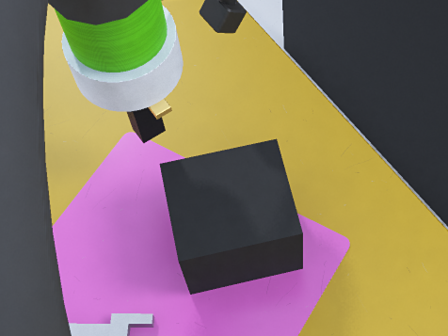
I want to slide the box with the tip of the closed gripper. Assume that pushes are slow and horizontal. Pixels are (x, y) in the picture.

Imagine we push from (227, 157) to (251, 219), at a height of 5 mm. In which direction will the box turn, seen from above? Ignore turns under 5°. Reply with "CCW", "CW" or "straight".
CW

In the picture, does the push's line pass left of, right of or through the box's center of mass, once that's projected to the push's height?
Right of it

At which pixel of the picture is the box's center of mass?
(233, 217)

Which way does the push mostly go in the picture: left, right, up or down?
down
